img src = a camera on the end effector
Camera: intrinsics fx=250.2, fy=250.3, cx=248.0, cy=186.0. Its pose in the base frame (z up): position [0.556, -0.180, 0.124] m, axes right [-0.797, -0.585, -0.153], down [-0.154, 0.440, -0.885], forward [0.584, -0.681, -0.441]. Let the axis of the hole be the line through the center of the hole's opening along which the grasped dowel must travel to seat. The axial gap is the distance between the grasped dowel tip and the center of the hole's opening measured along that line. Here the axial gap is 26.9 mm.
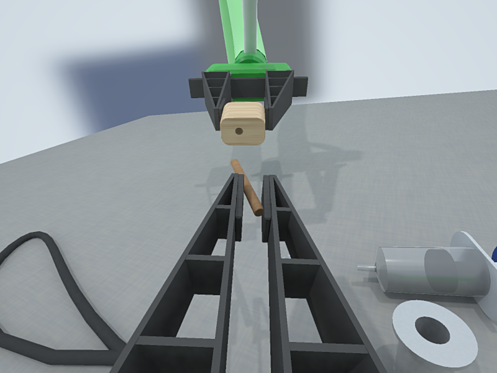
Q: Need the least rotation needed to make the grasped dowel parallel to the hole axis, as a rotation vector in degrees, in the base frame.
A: [-2, -7, -18]
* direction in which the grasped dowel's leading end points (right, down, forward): [-0.27, -0.54, 0.80]

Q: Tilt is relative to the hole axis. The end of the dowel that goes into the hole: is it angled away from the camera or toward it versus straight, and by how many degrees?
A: Away from the camera, 10°

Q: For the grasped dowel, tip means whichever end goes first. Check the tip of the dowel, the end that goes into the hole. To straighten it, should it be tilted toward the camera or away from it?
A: Toward the camera
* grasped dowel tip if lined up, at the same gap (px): (236, 159)

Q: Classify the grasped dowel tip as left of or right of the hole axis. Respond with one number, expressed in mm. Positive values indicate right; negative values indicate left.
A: -1

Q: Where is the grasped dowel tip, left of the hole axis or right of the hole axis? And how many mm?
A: 1 mm left

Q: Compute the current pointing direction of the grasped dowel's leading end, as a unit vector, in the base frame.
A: [0.77, -0.62, 0.17]

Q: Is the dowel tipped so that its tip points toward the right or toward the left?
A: Its tip points toward the left.

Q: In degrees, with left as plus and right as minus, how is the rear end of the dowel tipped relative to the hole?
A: -16°
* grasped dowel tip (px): (234, 162)
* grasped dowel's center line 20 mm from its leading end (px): (245, 183)
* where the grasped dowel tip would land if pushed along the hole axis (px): (237, 133)
